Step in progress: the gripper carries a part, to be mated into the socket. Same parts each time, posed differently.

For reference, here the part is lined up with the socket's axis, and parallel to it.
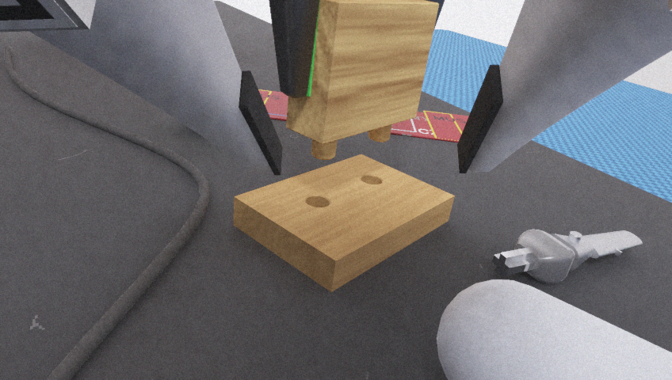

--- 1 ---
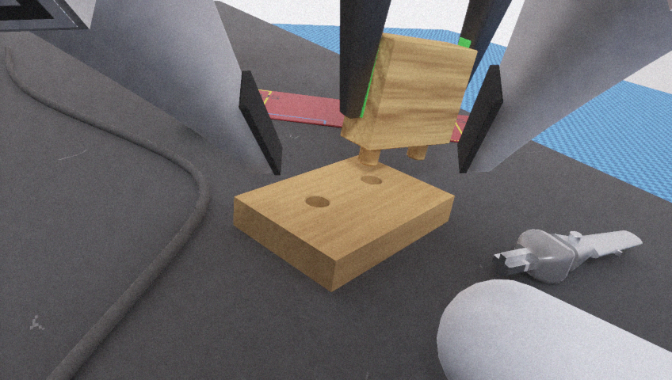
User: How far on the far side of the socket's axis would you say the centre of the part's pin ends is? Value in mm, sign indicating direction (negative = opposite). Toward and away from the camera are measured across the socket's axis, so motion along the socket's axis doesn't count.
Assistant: 29
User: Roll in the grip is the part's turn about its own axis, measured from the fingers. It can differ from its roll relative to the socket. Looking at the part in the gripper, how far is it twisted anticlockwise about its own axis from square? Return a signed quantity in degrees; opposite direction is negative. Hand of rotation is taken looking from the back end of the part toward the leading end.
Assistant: 0.0
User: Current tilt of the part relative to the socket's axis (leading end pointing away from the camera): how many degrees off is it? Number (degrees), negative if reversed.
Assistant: -4.4
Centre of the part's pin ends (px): (392, 160)

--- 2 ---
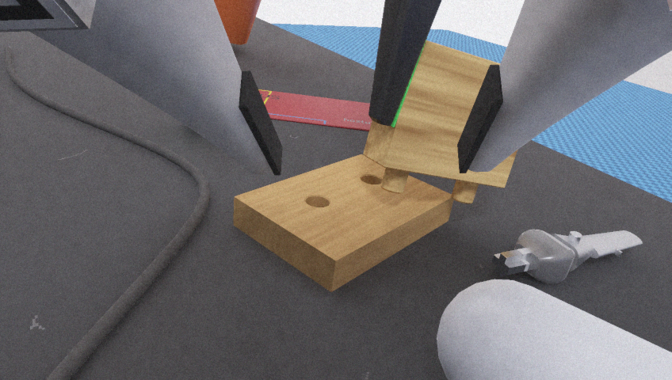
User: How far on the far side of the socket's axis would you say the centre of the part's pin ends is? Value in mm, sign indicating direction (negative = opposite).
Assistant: -1
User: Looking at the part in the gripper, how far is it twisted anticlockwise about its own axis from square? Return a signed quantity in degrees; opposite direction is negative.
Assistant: -14.3
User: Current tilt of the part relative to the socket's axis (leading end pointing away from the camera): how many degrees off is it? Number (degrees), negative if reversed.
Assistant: -13.8
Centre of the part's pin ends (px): (427, 195)
